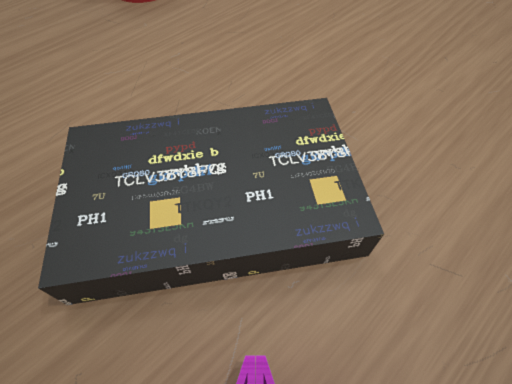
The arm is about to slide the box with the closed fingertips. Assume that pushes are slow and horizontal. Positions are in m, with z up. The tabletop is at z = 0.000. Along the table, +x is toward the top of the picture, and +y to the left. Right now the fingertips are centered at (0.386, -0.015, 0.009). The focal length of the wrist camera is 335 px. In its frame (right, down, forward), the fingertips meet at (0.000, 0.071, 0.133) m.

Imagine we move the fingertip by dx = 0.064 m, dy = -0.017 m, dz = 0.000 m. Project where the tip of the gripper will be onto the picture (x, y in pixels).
(288, 225)

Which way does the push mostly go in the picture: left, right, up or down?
up

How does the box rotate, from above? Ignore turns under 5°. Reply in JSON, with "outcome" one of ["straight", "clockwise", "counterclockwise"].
{"outcome": "counterclockwise"}
